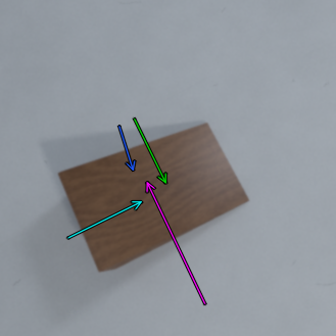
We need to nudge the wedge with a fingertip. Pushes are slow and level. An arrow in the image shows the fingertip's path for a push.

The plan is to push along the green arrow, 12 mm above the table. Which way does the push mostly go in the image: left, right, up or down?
down

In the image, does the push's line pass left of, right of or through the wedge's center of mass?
Right of it

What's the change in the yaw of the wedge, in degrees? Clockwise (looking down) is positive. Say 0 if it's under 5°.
27
